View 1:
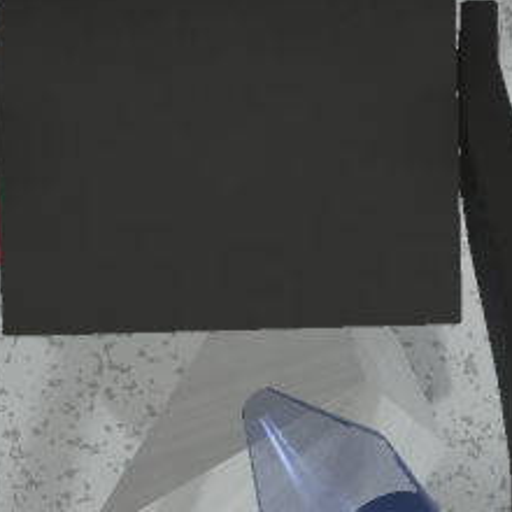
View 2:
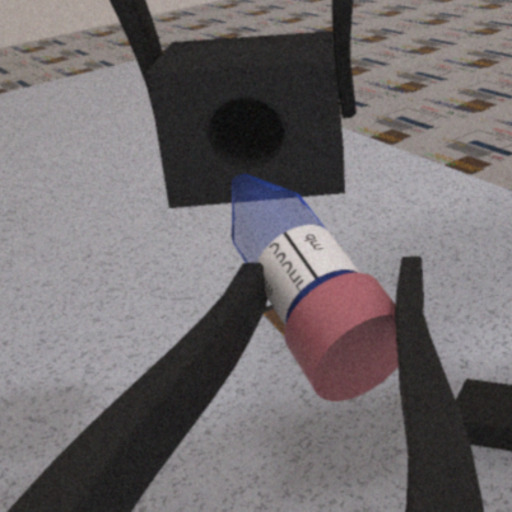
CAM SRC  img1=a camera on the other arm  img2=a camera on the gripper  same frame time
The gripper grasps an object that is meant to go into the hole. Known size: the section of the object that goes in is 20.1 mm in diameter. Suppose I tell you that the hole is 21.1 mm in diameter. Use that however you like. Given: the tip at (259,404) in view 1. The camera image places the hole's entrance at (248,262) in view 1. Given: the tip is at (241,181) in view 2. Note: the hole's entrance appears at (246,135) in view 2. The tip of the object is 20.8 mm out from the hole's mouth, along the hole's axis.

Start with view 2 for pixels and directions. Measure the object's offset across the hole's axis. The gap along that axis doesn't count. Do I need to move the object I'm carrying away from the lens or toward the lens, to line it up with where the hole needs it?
I need to move it toward the lens.

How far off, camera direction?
5.3 mm too far from the camera.

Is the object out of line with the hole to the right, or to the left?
right

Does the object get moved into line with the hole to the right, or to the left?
left

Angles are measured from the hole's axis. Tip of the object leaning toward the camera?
Yes

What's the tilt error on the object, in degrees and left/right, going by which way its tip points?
32° left

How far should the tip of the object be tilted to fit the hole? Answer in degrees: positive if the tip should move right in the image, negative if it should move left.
+32°
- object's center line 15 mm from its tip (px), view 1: (316,477)
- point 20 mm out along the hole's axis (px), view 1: (253,419)
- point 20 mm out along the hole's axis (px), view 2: (238,160)
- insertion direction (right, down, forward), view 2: [-0.11, -0.32, 0.94]
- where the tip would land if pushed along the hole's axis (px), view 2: (248,154)
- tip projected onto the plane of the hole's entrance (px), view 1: (254,245)
